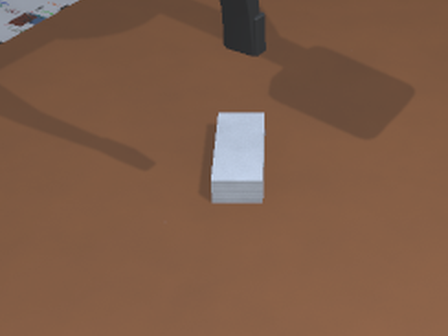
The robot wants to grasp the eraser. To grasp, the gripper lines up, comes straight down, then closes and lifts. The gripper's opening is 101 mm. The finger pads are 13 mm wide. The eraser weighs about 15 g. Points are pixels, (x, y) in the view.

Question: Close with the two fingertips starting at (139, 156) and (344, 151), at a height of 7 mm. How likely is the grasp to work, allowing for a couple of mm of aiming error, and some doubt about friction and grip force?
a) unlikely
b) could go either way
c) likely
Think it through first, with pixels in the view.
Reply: Way in: clear.
The fingers overlap it by 6 mm from their tips.
Width at the pads: 23 mm
Once gripped, the pads press on it head-on.
Weight: about 15 g
Center of mass: (239, 155), 0 mm horizontally from the middle of where it's gripped
The pads can hold that.
Answer: c
